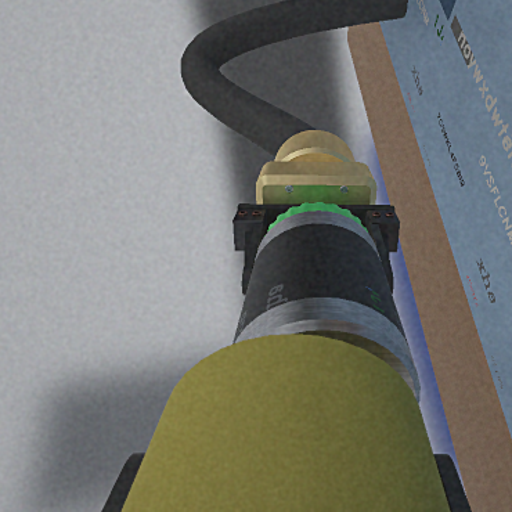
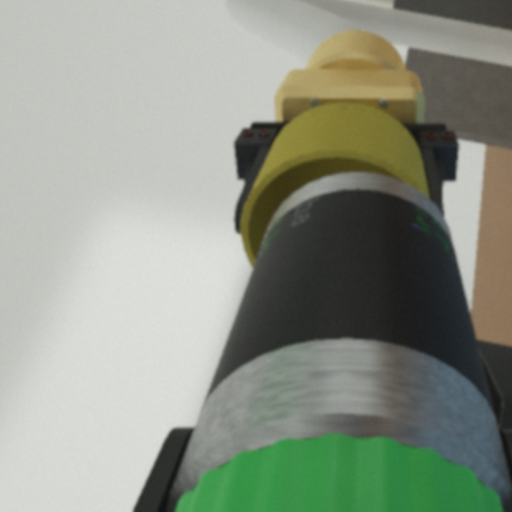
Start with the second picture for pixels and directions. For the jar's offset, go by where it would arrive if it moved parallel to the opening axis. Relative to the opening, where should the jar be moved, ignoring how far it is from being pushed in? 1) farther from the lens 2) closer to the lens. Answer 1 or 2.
1
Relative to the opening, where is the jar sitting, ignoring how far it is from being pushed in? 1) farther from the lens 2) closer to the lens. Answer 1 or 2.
2
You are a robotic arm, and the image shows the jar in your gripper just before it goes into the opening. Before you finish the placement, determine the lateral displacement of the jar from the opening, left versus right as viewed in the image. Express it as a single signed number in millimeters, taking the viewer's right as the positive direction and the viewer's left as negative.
+7.5 mm
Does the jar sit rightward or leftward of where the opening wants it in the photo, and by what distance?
Rightward, 7.5 mm
